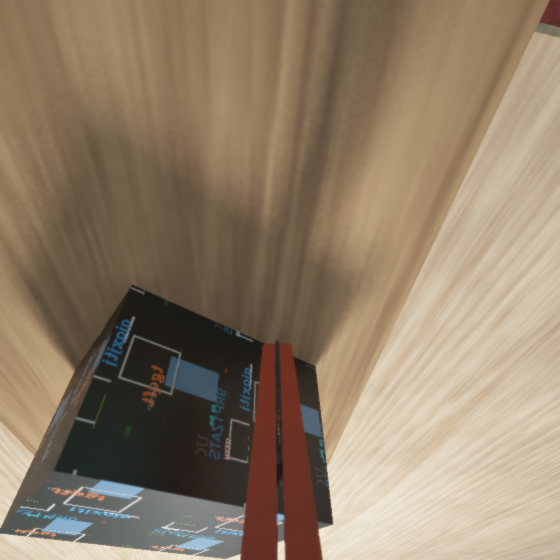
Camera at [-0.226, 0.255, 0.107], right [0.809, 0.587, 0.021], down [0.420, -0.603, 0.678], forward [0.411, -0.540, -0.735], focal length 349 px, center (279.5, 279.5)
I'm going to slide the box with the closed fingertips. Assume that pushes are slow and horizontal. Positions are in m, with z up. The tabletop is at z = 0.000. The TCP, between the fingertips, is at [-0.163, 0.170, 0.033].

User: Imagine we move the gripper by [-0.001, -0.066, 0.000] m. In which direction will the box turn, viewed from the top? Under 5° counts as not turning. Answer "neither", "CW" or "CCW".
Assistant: neither
